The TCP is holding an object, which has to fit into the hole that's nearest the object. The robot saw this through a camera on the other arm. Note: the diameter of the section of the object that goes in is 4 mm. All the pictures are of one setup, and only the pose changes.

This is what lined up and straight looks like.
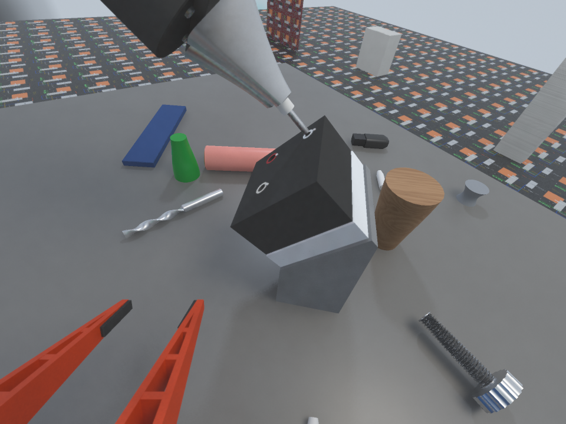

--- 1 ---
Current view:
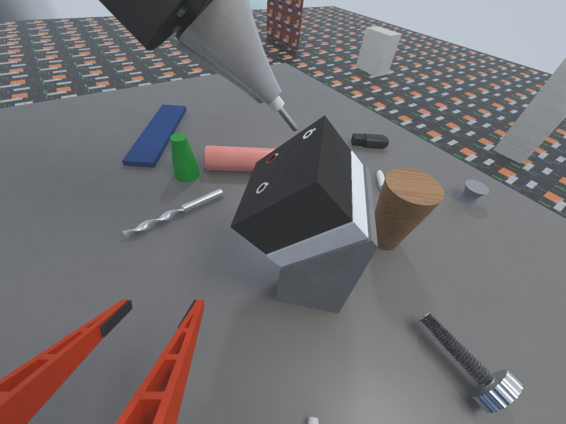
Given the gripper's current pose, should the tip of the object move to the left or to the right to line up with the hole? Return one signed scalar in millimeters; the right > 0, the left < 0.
+3.9
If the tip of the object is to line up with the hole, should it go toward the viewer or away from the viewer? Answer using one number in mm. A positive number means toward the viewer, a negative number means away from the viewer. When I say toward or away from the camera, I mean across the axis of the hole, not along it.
+7.1
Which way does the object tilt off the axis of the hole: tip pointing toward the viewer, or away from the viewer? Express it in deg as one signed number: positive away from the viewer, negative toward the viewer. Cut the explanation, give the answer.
+5
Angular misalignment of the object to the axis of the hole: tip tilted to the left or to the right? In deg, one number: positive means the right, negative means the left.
-2

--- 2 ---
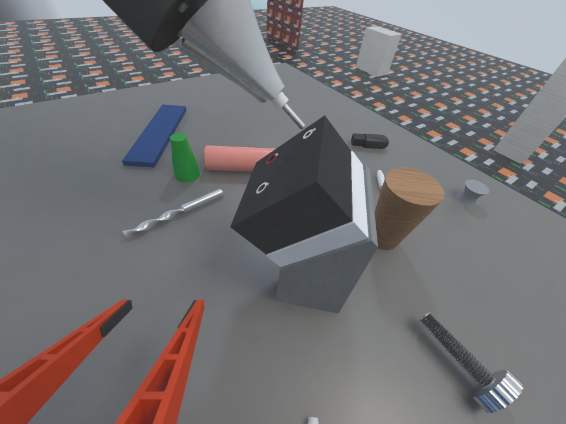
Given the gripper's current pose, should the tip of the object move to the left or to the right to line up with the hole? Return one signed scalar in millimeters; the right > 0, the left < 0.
-0.5
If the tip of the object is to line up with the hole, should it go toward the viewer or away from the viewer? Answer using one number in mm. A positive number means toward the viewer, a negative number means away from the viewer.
+1.3
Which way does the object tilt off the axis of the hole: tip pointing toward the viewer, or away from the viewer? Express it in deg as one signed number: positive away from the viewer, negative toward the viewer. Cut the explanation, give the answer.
-6
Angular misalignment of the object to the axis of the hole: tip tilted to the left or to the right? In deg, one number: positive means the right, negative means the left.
+2

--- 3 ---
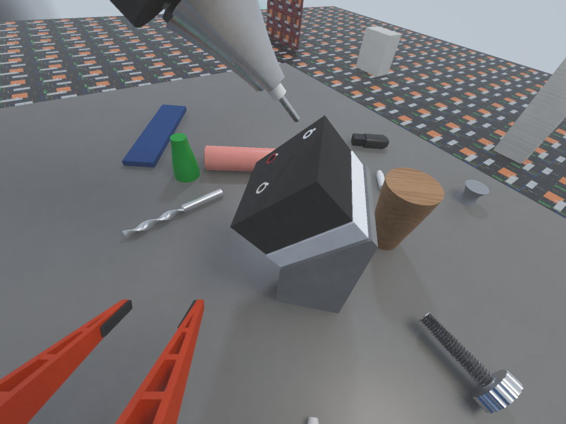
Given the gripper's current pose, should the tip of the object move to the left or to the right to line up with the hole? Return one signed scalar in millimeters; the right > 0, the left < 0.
-0.4
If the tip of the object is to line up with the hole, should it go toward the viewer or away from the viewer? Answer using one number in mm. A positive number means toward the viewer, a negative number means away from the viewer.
-1.1
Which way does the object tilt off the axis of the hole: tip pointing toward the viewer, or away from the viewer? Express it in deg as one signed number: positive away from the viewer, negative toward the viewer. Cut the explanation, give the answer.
+8
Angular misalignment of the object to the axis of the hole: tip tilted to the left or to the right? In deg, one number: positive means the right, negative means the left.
-3

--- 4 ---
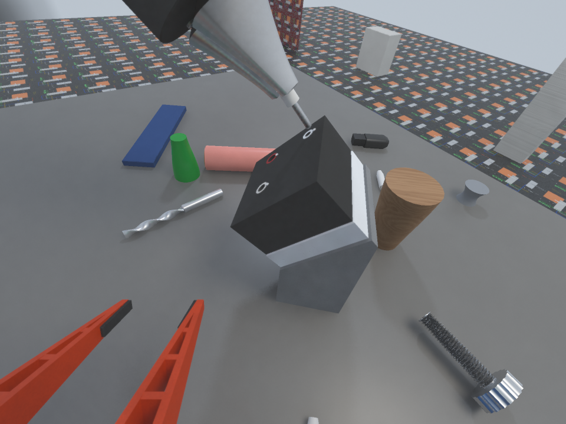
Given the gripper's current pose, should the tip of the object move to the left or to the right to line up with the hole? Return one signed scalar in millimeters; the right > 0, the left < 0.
-3.3
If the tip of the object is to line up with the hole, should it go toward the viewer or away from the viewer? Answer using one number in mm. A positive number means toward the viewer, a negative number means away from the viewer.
+0.4
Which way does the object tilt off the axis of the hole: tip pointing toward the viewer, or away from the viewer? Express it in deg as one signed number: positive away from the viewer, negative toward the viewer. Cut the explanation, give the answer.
+3
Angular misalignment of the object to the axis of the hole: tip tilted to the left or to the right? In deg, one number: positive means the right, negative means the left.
-5

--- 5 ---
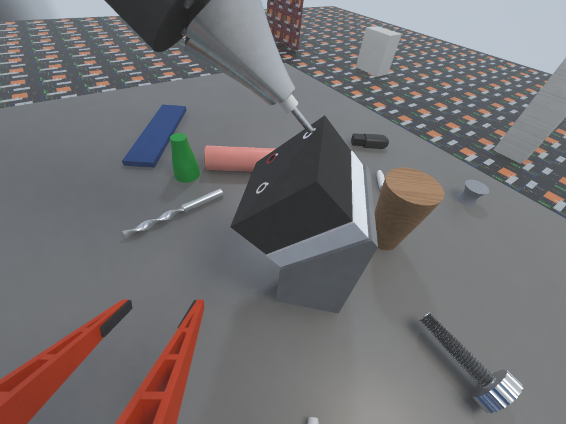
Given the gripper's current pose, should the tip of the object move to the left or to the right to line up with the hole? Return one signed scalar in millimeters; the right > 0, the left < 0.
-2.6
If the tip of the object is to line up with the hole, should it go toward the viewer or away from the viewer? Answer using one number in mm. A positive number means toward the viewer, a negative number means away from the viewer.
-6.2
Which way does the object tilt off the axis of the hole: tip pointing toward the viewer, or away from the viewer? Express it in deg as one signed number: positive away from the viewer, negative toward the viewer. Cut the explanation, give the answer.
0
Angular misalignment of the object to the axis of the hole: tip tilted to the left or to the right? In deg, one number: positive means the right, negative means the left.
0

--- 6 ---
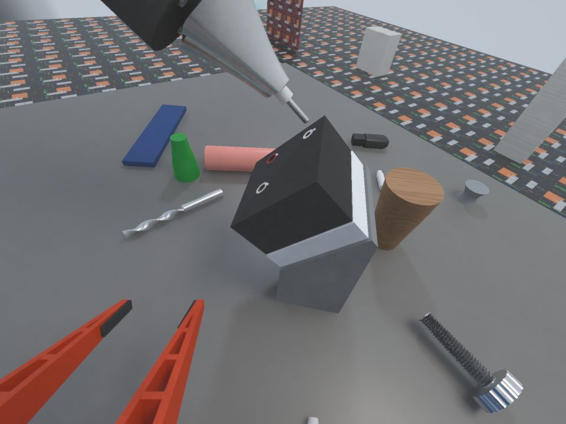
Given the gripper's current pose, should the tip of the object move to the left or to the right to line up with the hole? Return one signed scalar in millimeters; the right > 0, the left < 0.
-4.3
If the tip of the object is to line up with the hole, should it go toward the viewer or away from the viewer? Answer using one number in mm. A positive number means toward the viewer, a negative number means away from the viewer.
+2.1
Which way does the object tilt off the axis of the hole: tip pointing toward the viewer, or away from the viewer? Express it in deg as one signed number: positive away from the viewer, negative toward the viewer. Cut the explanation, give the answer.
0
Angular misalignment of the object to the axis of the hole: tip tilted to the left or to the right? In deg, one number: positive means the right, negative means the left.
+2
